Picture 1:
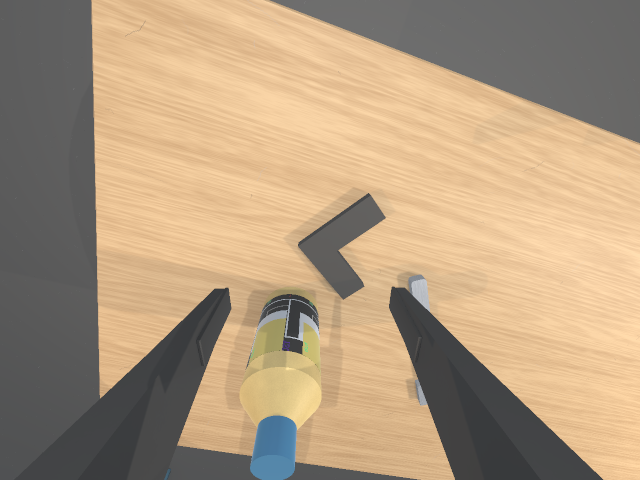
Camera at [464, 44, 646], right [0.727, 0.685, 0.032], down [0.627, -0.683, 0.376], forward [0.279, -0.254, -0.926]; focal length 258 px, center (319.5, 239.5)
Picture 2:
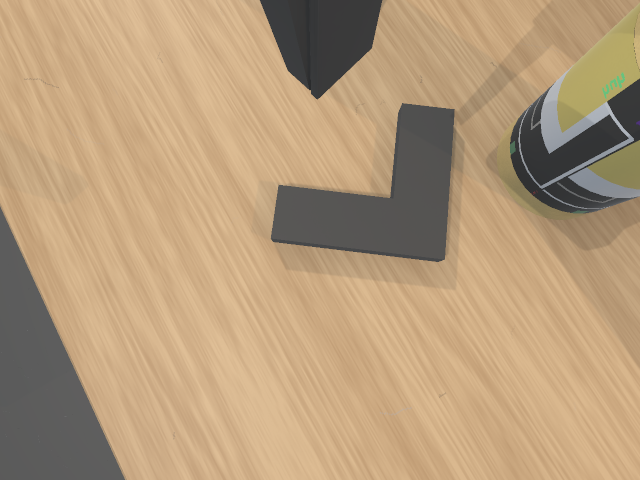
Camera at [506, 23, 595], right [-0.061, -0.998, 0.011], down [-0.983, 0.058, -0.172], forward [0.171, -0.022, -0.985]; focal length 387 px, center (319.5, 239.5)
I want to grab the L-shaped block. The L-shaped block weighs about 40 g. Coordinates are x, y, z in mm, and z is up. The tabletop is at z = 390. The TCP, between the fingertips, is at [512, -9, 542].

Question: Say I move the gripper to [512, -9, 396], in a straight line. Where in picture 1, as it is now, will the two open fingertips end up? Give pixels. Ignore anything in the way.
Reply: [272, 212] and [348, 212]

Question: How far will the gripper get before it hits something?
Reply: About 142 mm
